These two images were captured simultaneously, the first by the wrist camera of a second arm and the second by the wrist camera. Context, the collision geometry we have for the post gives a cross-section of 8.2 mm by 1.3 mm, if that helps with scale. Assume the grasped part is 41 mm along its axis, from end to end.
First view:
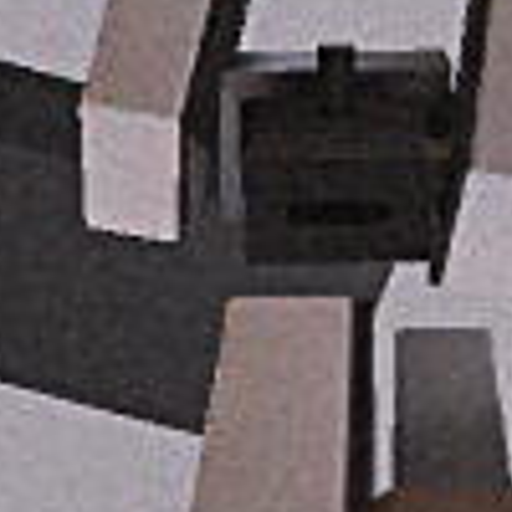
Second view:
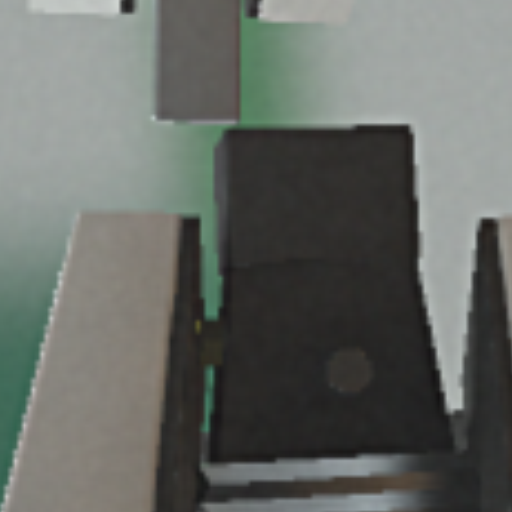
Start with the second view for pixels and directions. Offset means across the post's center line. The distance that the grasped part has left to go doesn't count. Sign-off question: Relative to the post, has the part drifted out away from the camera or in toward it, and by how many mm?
In toward the camera, 8 mm

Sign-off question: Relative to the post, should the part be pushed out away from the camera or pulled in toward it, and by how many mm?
Out away from the camera, 8 mm

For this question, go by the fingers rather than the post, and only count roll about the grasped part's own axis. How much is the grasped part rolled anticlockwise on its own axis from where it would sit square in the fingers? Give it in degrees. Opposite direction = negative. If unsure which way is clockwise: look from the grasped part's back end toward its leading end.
-10

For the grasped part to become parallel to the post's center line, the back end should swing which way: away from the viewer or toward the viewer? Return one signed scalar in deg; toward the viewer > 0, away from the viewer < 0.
1

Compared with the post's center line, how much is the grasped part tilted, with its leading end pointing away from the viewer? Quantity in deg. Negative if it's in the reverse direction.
-1

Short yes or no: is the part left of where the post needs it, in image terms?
No

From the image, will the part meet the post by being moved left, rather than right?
Yes

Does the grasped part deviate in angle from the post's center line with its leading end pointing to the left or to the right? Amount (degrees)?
left, 2°
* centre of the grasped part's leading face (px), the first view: [338, 213]
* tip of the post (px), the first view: [443, 334]
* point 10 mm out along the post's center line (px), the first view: [441, 298]
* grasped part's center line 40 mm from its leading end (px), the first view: [336, 119]
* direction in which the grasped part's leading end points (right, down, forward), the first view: [0.04, 0.16, -0.99]
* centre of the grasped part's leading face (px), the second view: [310, 136]
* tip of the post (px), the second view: [197, 122]
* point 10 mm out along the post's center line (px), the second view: [196, 229]
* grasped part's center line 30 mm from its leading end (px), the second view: [329, 484]
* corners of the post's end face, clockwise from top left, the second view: [154, 119], [241, 122], [239, 125], [153, 123]
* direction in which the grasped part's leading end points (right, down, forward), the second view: [-0.05, -0.96, 0.27]
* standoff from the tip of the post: 3 mm
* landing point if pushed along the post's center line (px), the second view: [310, 100]
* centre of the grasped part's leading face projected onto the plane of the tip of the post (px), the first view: [337, 223]
